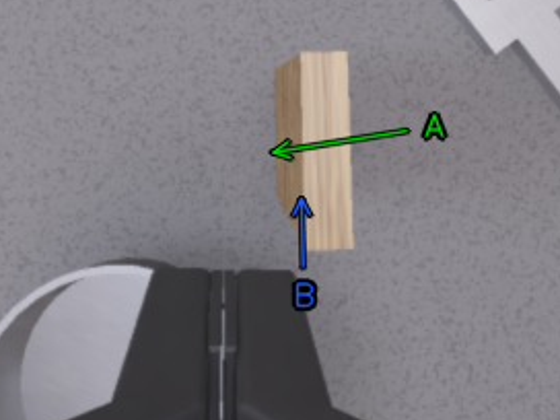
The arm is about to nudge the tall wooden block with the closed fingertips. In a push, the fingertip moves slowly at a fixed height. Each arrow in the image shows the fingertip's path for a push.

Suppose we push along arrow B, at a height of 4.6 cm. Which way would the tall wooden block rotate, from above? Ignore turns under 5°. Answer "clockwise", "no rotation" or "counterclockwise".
no rotation
